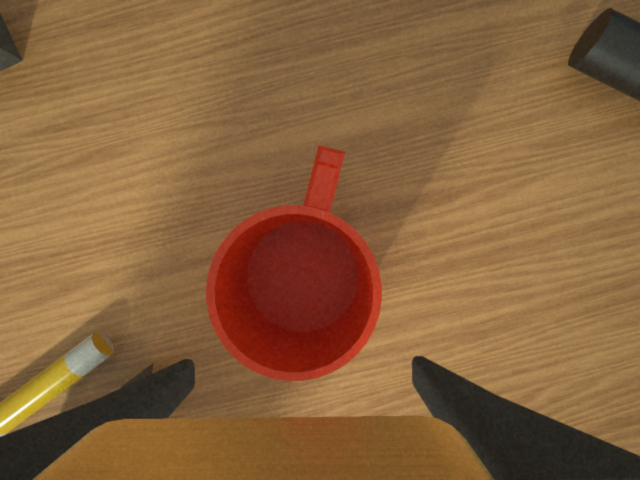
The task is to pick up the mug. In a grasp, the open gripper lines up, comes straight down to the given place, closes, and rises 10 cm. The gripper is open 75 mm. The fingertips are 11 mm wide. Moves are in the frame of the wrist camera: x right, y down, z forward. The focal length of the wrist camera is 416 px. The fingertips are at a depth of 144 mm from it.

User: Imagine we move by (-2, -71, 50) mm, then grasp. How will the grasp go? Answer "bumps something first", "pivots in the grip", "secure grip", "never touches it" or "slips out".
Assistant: secure grip

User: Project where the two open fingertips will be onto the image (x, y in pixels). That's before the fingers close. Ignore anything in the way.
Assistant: (222, 188) and (383, 185)

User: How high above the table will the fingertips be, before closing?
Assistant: 48 mm
